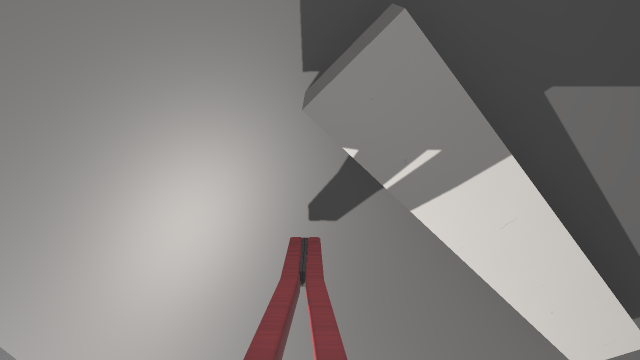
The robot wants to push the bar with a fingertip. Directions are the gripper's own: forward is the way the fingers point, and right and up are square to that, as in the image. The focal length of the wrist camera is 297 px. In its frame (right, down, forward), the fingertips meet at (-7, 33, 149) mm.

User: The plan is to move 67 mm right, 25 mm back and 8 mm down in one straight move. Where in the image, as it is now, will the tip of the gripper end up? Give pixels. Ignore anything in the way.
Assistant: (453, 300)

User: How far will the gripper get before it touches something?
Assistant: All the way

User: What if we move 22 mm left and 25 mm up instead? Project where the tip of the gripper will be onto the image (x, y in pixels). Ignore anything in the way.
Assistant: (255, 206)
